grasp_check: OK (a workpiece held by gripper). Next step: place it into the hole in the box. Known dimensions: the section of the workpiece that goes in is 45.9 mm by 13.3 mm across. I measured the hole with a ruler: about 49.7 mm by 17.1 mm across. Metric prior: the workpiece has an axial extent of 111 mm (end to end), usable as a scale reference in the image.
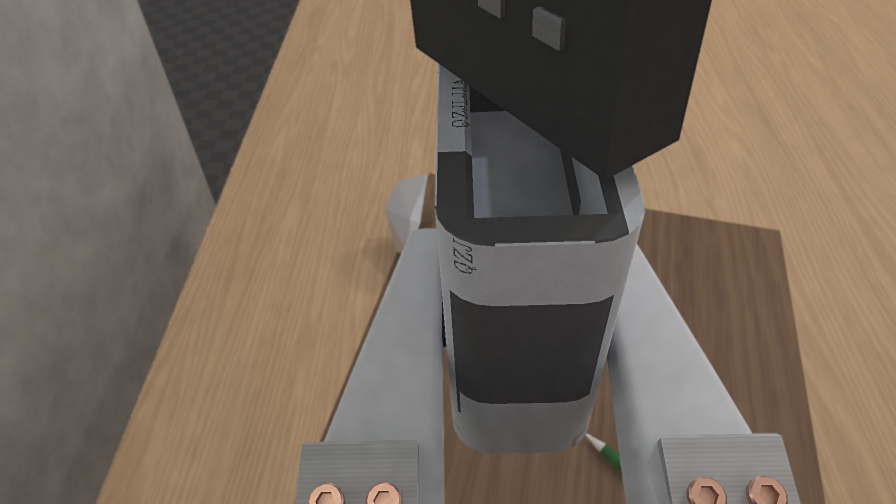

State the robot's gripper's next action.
Turn the workpiece 34° clockwise, as seen from its tail end. Then slide it straight in.
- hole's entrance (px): [525, 100]
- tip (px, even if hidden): [530, 94]
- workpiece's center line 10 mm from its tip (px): [532, 32]
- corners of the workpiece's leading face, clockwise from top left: [425, 53], [477, 33], [665, 146], [604, 179]
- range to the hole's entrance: 9.8 cm
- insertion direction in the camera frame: [0.05, 0.68, 0.74]
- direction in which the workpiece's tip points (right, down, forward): [0.08, 0.69, 0.72]
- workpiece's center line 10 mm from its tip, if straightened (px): [534, 33]
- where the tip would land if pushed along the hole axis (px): [530, 100]
